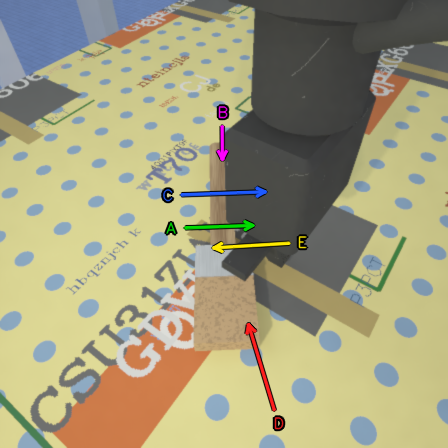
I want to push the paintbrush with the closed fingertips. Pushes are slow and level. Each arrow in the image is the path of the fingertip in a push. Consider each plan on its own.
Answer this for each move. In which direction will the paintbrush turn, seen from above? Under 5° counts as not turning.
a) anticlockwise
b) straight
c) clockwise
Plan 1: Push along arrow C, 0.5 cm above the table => c
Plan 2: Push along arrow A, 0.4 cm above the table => c
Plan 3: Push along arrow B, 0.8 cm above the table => b
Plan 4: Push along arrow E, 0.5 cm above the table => c
